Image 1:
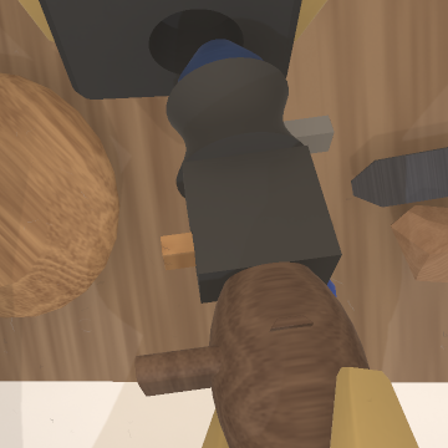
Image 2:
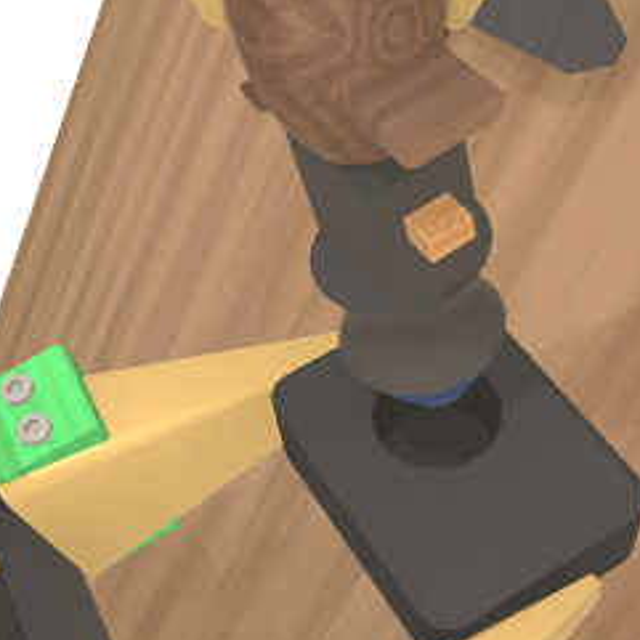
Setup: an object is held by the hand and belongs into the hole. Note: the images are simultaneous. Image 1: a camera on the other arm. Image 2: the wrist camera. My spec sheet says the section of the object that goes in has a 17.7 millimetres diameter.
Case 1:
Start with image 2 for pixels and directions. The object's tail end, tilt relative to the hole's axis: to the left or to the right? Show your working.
Tip at (436, 382)
50 mm back along its center line: (362, 107)
If it were straight, that would be at (426, 115)
The difference has a component of 63.5 px to the left
At about 9.35 px/mm, that's 63.5 / 9.35 = 6.8 mm
Its tail end leans asin(6.8 / 50) = 8° that way, so its tip points to the right
Answer: left
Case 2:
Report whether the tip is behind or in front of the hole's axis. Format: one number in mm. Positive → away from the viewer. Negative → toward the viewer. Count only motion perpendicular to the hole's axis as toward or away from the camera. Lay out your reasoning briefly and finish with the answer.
Image 2: tip at (436, 382), hole at (436, 412)
Image 1: tip at (216, 56), hole at (196, 45)
Let g be the gap along the axis, d the offset away from image 2's camera, and s the offset to the right in image 2
s ≈ 0.1 mm
In image 2 it looks 4.4 mm out along the axis: 0.54 g + 0.84 d = 4.4
In image 1 it looks 4.0 mm across the axis (right is positive): 0.85 d - 0.53 s = 4.0
Solving: g = 0.7 mm, d = 4.8 mm
Answer: +4.8
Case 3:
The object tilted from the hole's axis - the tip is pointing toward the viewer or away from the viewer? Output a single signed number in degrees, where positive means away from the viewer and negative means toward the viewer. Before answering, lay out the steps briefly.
Tip at (436, 382)
50 mm back along its center line: (362, 107)
If it were straight, that would be at (426, 115)
The difference has a component of 15.4 px away from the viewer
At about 6.44 px/mm, that's 15.4 / 6.44 = 2.4 mm
Its tail end leans asin(2.4 / 50) = 3° that way, so its tip points toward the viewer
Answer: -3
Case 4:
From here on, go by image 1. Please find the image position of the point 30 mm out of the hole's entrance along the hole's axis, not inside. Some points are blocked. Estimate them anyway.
(200, 181)
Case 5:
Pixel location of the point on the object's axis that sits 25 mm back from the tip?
(239, 158)
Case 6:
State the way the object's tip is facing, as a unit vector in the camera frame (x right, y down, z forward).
[-0.12, -0.85, 0.52]
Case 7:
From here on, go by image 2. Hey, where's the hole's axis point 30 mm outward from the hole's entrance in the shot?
(431, 276)
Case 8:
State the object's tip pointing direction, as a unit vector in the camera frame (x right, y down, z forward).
[0.21, 0.58, 0.79]
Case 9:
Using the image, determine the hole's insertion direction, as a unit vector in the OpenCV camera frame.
[0.07, 0.55, 0.83]
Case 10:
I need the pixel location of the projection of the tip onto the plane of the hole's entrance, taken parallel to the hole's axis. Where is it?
(436, 385)
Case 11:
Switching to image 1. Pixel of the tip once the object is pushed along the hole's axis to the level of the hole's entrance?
(216, 53)
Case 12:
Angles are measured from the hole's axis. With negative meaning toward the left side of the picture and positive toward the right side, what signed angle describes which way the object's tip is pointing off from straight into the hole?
-7°
